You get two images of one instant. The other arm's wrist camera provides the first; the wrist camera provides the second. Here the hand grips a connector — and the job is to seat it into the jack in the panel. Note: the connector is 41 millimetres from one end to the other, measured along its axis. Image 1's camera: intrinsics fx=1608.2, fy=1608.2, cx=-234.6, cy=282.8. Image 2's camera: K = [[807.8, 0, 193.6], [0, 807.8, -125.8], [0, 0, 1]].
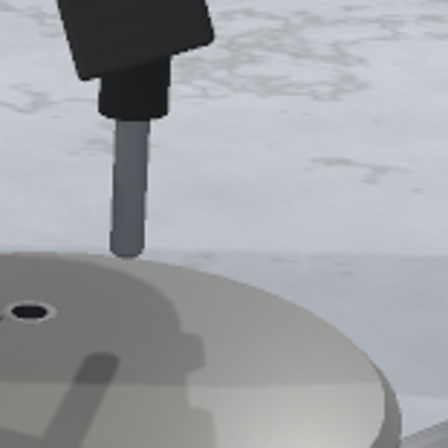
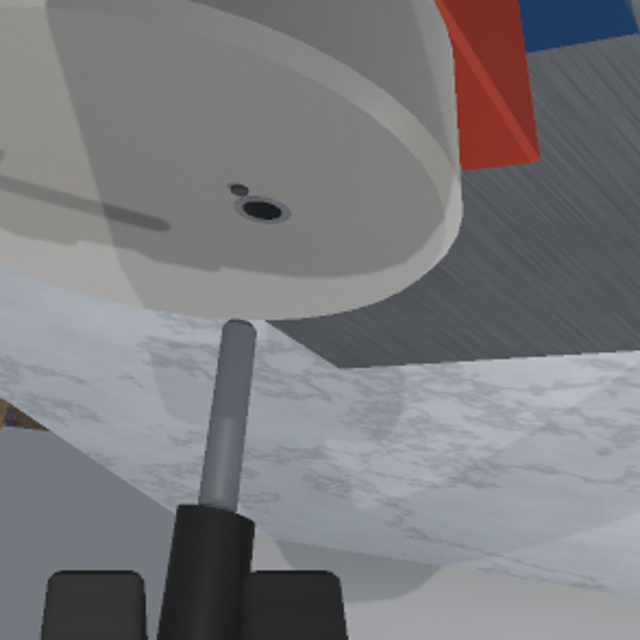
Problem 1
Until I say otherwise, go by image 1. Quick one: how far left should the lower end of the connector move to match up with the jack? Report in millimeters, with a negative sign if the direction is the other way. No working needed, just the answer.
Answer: 11
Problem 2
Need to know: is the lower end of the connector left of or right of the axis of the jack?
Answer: right
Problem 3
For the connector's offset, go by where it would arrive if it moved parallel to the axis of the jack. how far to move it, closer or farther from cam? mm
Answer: farther, 1 mm
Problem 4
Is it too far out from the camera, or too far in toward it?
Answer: Too far in toward the camera, 1 mm.
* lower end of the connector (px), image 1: (126, 254)
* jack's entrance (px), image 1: (29, 312)
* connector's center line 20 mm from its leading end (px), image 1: (133, 94)
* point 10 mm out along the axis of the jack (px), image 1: (31, 237)
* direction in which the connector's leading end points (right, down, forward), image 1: [0.04, 0.92, 0.39]
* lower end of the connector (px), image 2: (240, 323)
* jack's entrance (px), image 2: (262, 210)
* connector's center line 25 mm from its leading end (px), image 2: (204, 607)
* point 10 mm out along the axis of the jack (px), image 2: (251, 302)
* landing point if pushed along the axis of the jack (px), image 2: (250, 249)
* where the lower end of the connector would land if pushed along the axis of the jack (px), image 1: (123, 318)
